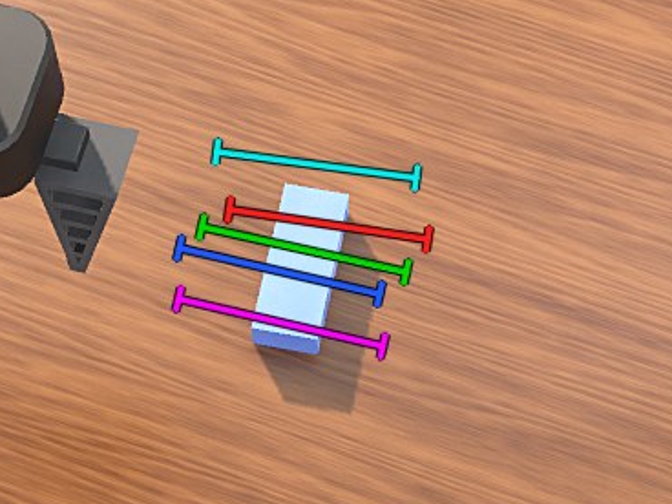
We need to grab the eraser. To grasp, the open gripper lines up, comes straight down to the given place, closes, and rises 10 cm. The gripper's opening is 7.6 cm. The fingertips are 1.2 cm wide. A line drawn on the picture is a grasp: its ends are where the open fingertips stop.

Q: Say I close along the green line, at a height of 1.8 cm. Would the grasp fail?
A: Yes
